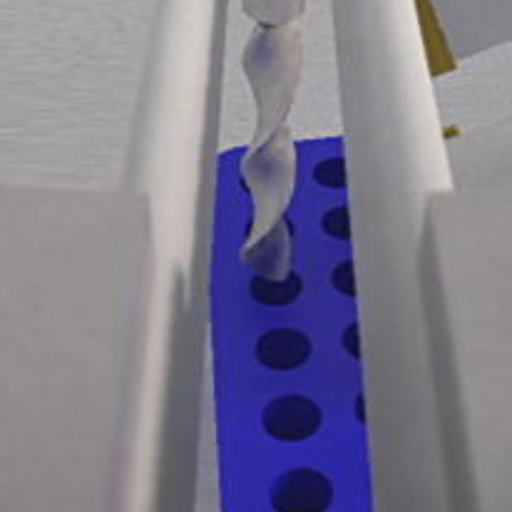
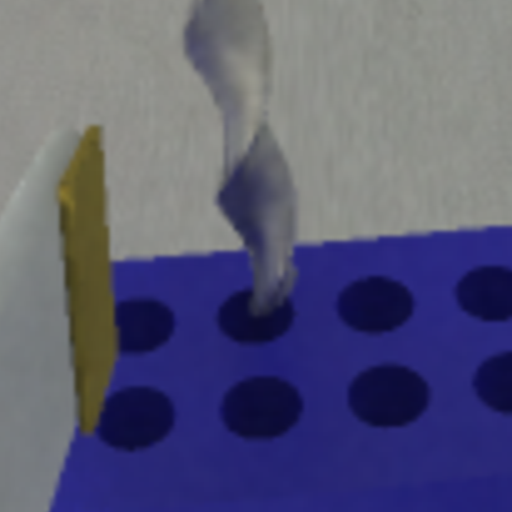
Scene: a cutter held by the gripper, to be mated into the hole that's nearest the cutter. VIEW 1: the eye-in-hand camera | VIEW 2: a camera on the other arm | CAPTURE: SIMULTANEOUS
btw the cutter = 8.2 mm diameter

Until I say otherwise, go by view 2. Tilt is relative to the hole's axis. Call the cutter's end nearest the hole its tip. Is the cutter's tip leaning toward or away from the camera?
It's leaning away from the camera.
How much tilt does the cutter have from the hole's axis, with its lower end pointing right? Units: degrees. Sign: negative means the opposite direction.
3.3
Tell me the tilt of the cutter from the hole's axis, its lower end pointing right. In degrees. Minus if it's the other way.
3.3
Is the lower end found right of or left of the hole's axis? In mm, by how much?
2 mm right
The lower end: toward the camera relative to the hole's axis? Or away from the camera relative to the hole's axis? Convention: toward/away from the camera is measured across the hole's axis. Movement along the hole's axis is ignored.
away
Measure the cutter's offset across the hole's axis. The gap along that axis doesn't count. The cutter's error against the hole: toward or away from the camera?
Away
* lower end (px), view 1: (264, 268)
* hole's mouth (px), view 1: (275, 286)
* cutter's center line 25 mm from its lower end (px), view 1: (268, 163)
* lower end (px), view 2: (273, 290)
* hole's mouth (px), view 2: (255, 315)
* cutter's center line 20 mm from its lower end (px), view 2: (248, 160)
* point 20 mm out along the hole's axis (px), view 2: (239, 176)
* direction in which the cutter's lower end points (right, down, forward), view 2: [0.09, 0.70, 0.71]
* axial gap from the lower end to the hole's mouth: 2 mm
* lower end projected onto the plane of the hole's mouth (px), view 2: (275, 304)
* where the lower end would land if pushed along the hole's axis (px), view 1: (265, 277)
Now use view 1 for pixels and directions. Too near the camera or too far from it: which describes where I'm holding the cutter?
Too far from it.
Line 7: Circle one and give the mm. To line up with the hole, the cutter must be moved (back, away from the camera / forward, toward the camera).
Forward, toward the camera, 2 mm
